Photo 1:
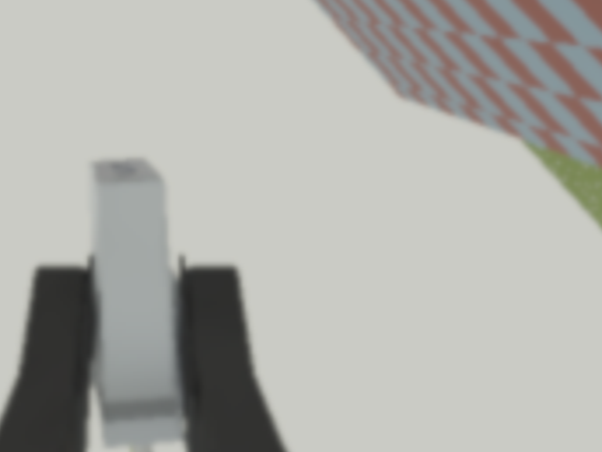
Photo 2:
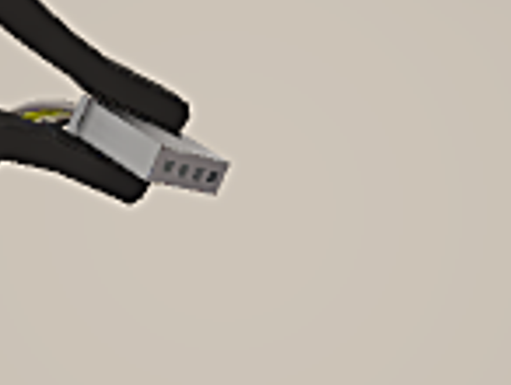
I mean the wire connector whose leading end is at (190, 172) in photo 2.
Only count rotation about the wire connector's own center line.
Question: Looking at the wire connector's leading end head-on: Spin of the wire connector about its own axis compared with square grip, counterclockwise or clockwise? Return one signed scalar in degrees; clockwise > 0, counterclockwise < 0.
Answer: -5
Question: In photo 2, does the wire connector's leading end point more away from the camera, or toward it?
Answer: toward
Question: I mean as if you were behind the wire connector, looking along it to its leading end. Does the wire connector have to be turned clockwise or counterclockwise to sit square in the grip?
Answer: counterclockwise
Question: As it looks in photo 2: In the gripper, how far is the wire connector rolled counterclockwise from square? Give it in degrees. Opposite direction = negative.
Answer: 5
